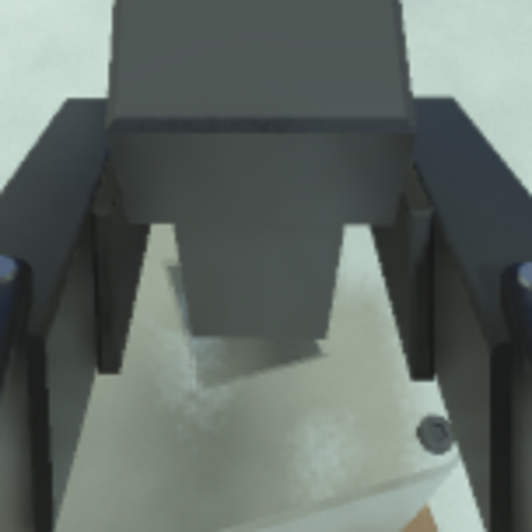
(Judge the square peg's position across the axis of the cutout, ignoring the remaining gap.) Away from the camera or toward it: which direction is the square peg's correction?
Away from the camera.

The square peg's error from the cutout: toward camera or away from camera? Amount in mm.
Toward camera, 7 mm.

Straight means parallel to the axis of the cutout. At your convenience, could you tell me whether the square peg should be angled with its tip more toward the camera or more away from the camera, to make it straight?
Toward

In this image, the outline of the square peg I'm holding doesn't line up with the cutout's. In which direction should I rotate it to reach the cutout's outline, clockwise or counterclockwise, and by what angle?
Counterclockwise, 17°.

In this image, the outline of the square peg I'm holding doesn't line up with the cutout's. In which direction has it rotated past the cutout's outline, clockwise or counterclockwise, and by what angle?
Clockwise, 17°.

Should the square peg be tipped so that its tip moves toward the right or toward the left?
Its tip should move toward the left.

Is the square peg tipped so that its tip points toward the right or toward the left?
Its tip points toward the right.

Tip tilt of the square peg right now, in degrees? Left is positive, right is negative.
-4°
